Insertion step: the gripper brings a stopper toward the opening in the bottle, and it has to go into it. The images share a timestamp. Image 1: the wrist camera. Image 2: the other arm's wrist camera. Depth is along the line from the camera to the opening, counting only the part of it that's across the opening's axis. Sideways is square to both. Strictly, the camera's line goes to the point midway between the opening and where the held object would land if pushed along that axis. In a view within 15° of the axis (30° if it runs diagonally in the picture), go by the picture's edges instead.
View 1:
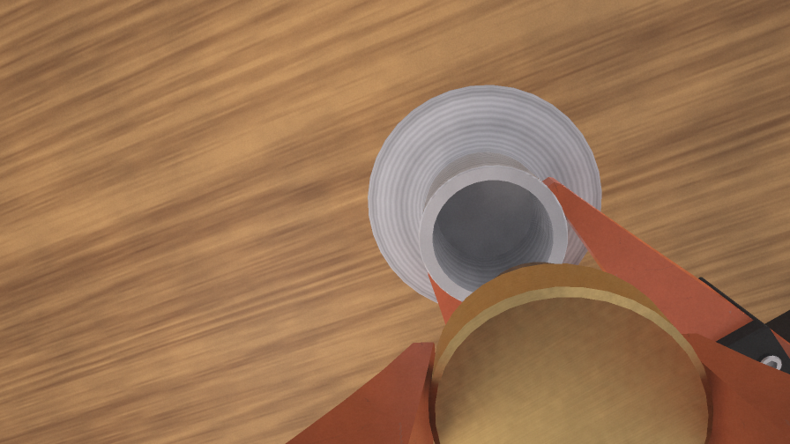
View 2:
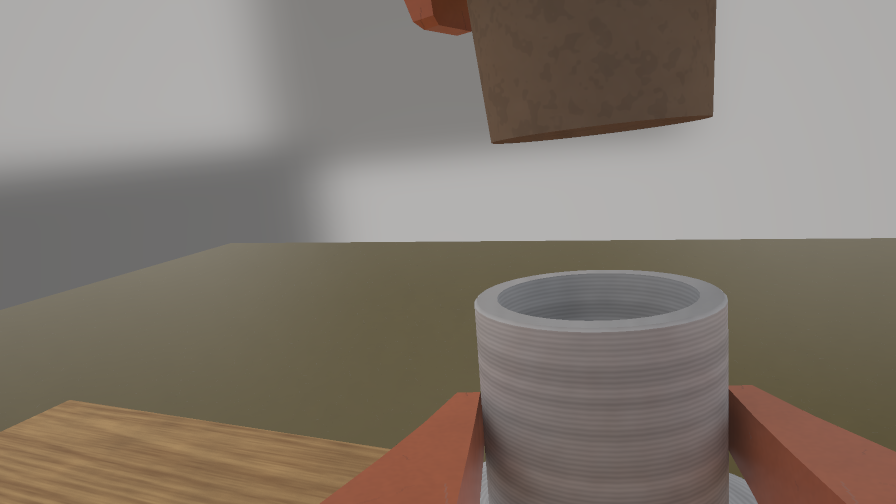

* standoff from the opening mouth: 21.6 mm
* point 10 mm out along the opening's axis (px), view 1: (495, 251)
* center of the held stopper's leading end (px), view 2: (597, 131)
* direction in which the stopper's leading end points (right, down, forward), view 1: [0.15, -0.23, 0.96]
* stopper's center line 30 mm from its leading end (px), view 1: (564, 415)

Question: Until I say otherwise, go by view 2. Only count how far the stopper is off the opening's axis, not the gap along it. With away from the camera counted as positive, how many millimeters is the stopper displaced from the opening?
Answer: -12.5 mm

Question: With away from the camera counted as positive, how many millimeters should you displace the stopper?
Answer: 12.5 mm
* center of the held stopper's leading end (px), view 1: (537, 322)
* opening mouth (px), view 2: (594, 293)
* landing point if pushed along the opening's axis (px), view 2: (604, 318)
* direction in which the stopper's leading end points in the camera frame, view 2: [0.11, 0.99, 0.13]

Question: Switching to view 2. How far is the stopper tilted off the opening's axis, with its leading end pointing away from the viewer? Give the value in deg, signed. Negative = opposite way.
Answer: -1
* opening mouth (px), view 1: (492, 239)

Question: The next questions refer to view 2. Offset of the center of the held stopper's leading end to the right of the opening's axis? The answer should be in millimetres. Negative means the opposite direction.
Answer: +1.1

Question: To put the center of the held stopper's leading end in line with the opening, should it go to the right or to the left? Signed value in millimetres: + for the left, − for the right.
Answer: +1.1
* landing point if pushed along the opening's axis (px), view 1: (522, 283)
